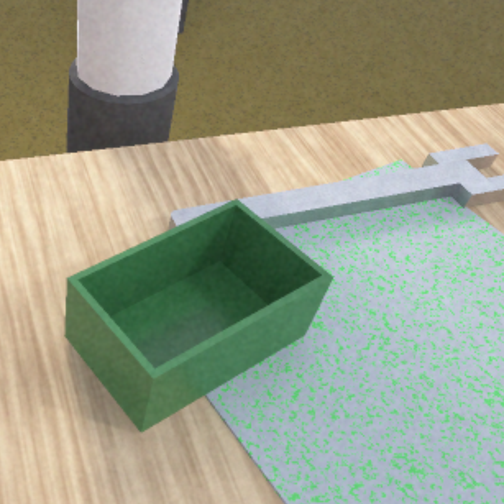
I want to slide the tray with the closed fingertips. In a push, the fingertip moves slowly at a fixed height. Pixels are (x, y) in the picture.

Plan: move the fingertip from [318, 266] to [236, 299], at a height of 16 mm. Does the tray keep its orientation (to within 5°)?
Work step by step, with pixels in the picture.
In the picture, it goes mostly left.
The center of mass is at [190, 314]. Projected to the push's height, it's at [189, 318].
The push's line passes through the center of mass.
Pushing left, through the center of mass, slides it with almost no turn.
Answer: Yes
